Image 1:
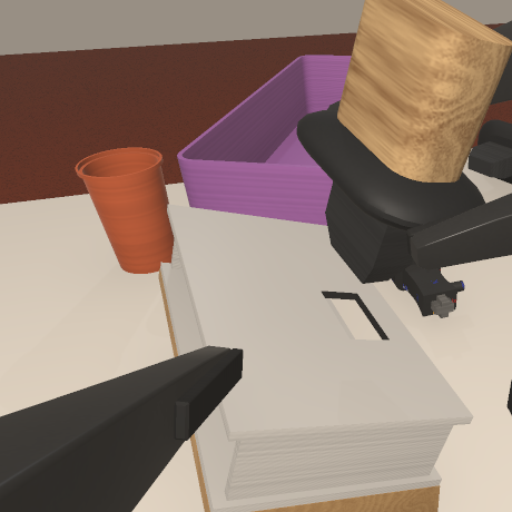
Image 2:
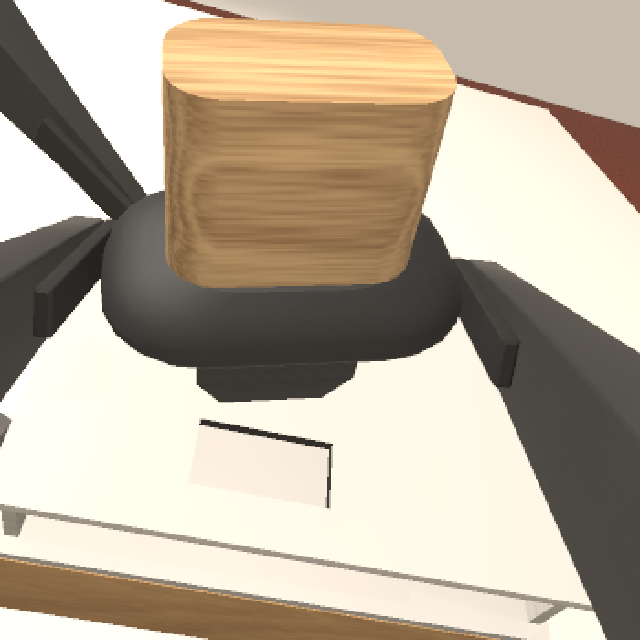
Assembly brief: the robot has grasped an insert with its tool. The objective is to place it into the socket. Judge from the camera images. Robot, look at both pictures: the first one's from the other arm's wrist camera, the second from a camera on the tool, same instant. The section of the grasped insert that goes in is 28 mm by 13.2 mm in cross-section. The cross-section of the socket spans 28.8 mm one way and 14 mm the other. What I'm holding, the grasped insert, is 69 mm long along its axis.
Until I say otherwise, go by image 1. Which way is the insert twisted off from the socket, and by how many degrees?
Counterclockwise, 11°
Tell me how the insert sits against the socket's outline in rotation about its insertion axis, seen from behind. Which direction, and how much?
Counterclockwise, 11 degrees
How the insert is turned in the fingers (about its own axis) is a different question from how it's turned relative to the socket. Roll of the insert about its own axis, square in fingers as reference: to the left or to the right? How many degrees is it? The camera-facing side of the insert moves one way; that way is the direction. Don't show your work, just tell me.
11 degrees right
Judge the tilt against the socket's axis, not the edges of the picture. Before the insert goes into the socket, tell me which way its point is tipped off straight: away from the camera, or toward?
Away
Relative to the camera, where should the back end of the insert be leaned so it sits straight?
Away from the camera
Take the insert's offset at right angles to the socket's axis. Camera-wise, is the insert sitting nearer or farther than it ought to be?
nearer
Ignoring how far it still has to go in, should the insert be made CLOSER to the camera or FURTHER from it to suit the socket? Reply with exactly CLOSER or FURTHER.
FURTHER
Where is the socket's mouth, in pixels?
(353, 314)
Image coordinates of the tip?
(359, 262)
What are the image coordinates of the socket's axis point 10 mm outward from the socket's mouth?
(362, 288)
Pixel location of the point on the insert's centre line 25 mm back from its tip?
(383, 187)
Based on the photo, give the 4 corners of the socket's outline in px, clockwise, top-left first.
(320, 290), (357, 293), (390, 340), (350, 339)
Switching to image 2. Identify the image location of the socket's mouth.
(263, 462)
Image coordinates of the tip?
(269, 379)
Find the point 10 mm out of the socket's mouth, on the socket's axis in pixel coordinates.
(274, 439)
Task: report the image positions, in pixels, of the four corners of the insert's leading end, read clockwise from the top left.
(217, 362), (315, 358), (322, 397), (219, 402)
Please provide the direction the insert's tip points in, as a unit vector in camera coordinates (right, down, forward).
[-0.11, 0.77, 0.63]
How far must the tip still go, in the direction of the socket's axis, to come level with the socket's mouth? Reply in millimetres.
20.7 mm
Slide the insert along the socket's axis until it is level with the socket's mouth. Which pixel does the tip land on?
(248, 431)
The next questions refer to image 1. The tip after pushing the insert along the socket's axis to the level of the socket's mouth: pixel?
(341, 320)
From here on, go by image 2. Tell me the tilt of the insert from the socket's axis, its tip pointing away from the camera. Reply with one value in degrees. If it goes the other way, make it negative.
-2
